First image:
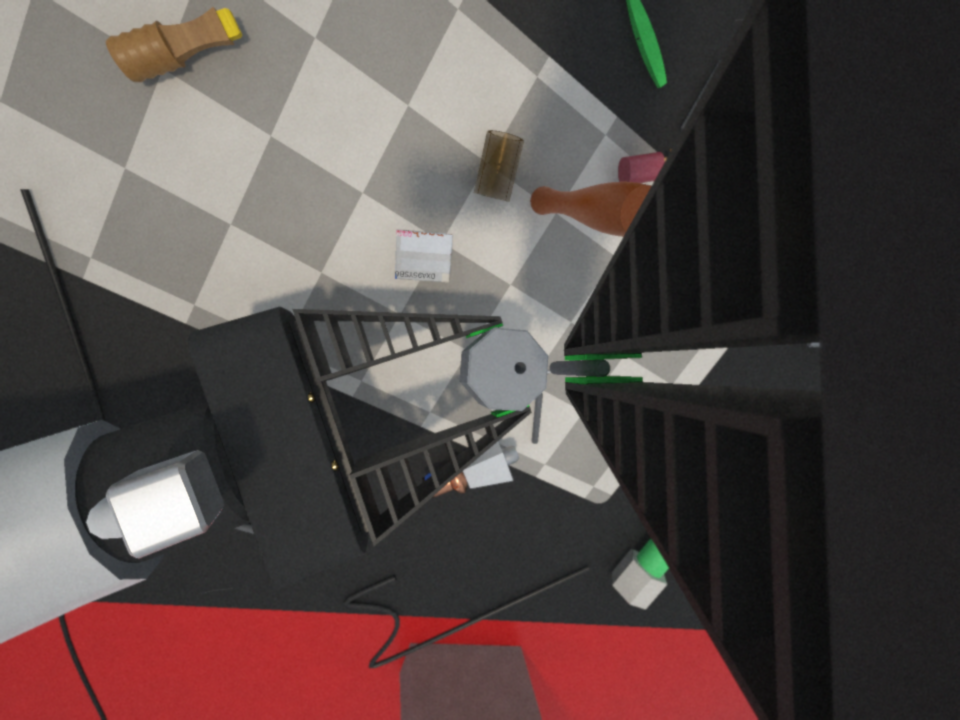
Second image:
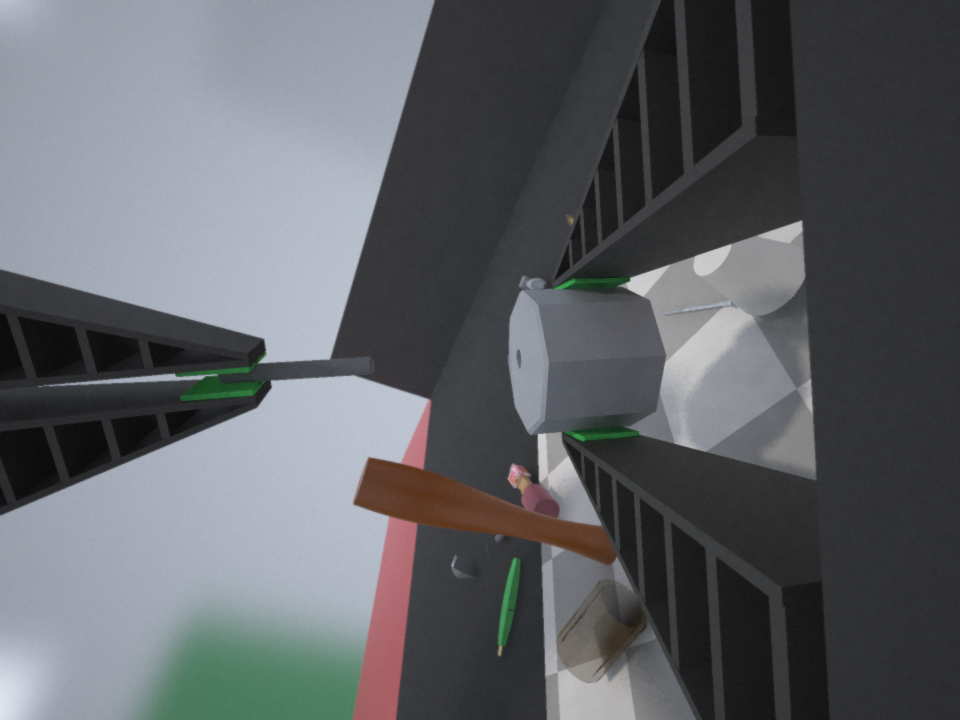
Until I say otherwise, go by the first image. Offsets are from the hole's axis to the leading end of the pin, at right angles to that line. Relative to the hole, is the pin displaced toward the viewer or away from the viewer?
Away from the viewer
